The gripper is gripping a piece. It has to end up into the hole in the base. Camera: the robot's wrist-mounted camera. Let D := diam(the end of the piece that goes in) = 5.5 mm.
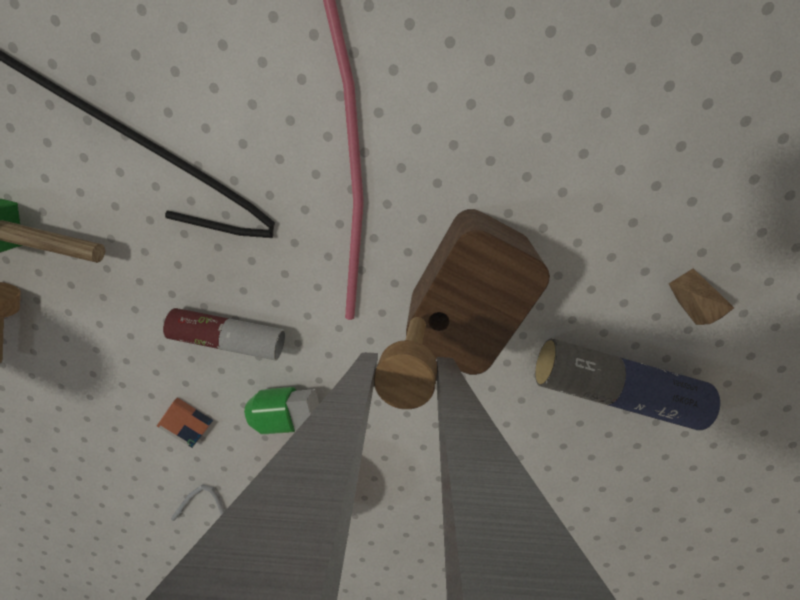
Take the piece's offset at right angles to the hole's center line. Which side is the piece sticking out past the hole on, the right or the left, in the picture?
left

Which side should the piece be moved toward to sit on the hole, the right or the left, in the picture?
right

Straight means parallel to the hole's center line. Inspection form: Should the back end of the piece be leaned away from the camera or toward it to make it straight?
The back end should be leaned 3° away from the camera.

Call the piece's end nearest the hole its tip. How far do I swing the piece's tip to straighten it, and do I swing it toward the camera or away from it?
3°, toward the camera

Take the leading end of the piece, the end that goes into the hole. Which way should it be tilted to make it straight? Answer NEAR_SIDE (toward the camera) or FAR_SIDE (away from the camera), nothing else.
NEAR_SIDE

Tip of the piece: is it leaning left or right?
Right.

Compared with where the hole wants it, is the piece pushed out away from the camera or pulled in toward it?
Pulled in

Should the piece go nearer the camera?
No
